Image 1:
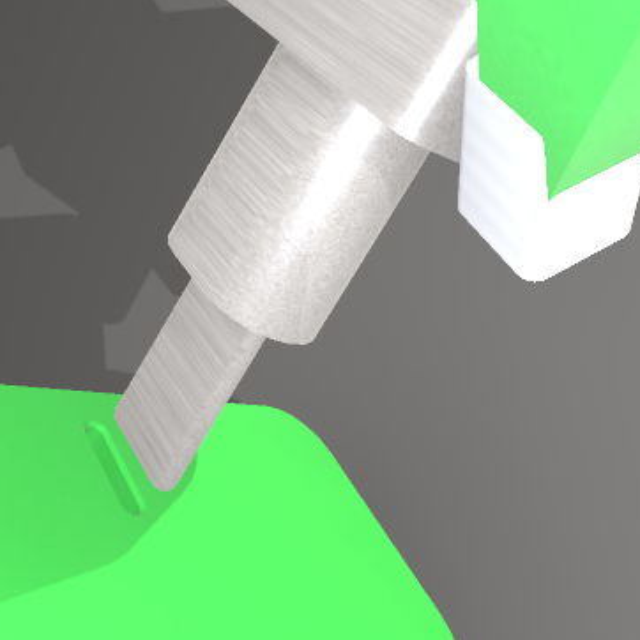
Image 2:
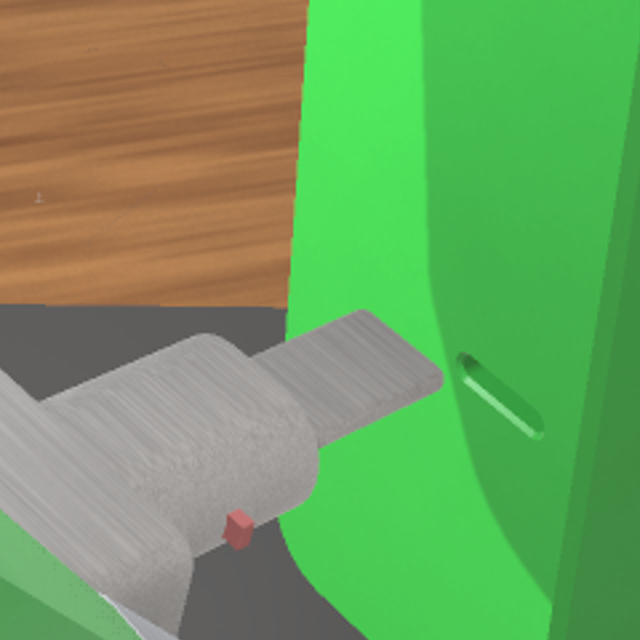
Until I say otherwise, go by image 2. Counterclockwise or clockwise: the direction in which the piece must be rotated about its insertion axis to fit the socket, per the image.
counterclockwise
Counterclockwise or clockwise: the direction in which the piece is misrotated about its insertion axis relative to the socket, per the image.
clockwise
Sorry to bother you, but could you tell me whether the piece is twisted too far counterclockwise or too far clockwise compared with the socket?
Clockwise
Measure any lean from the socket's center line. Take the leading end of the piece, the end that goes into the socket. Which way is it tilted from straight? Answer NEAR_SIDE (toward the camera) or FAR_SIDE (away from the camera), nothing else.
FAR_SIDE
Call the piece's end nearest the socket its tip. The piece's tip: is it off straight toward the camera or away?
Away, by 9°.
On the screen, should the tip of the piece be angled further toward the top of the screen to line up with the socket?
No
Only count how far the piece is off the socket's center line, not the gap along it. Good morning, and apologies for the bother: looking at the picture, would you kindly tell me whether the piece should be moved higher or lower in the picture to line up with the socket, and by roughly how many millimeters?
Lower, by 7.7 mm
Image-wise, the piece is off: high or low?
High
